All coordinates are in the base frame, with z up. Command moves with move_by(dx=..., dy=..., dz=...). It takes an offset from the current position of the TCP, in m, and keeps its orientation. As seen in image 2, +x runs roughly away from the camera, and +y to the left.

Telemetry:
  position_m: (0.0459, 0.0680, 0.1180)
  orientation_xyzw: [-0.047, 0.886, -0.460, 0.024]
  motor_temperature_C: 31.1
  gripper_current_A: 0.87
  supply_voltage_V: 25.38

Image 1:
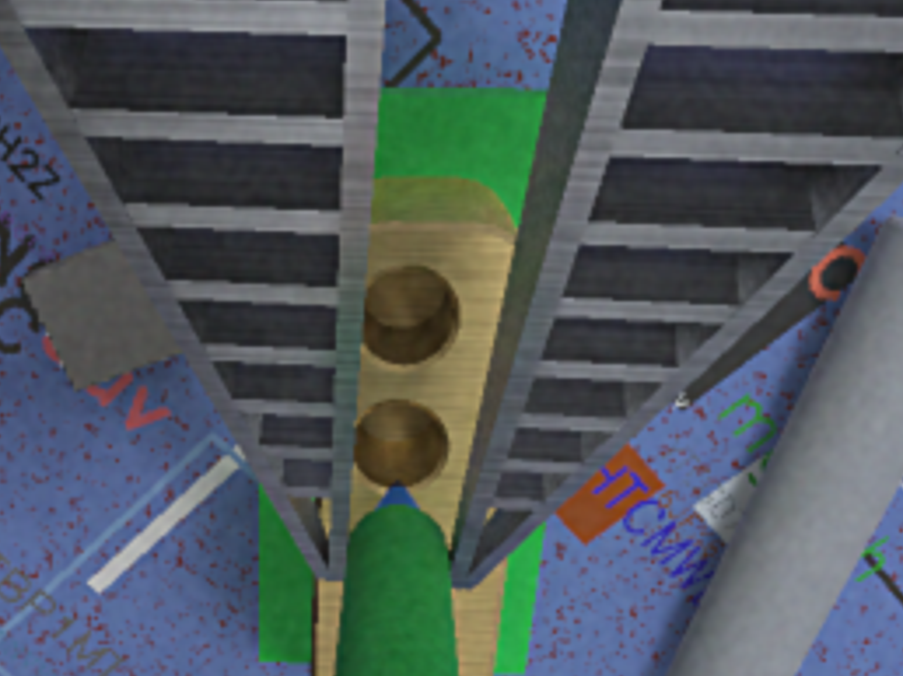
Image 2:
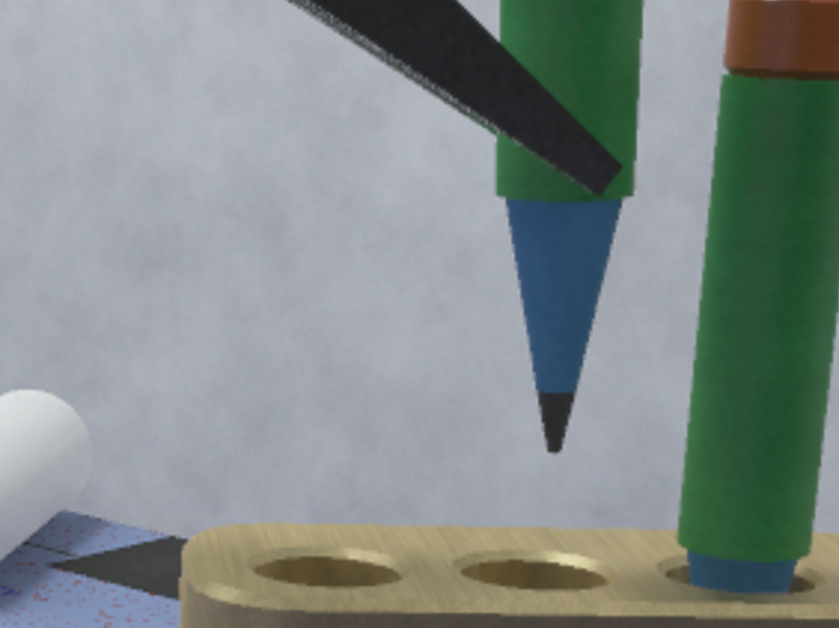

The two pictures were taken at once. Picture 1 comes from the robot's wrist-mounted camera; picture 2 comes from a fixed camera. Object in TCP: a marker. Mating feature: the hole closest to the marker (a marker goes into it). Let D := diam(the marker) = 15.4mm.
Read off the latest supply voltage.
25.38 V
